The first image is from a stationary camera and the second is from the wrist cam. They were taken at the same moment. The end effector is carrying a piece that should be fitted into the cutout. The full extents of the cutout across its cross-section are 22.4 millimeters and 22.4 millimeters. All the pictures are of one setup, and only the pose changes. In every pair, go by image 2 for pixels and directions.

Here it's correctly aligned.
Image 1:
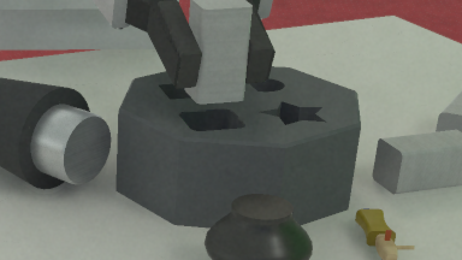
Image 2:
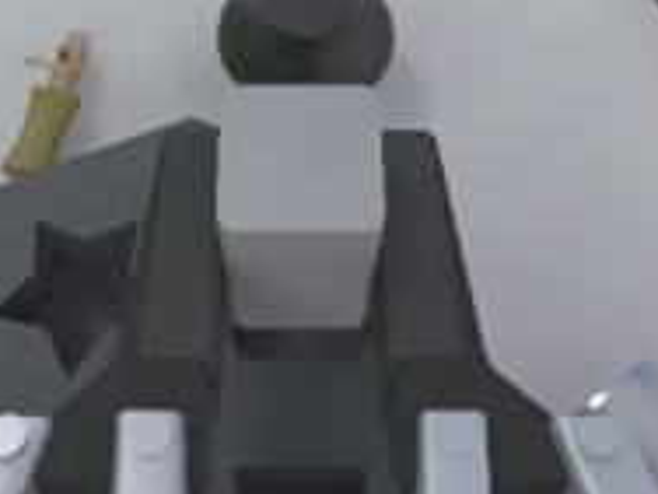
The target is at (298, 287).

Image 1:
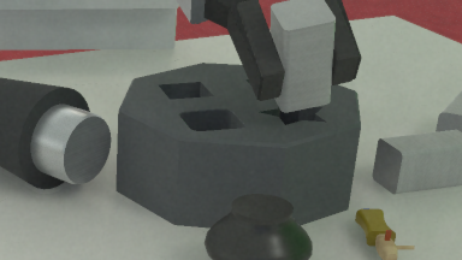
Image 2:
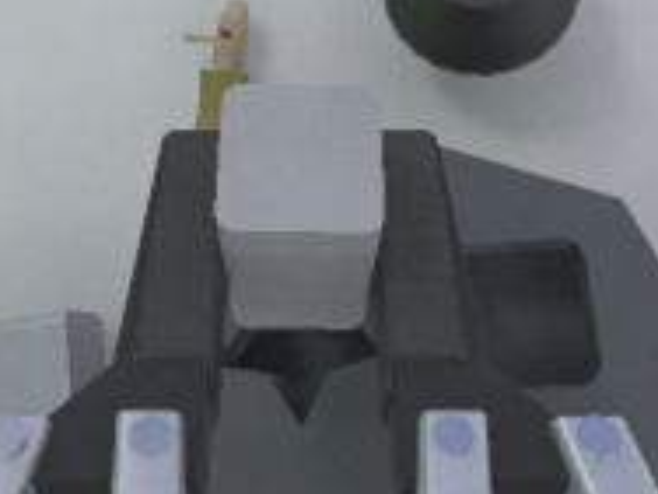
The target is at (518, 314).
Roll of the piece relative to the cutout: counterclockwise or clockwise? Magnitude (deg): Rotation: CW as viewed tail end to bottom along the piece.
3° clockwise
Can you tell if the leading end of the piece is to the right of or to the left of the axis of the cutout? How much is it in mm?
33 mm left
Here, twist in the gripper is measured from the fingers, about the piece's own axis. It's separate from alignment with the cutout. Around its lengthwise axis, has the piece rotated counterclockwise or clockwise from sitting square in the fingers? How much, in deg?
1° clockwise
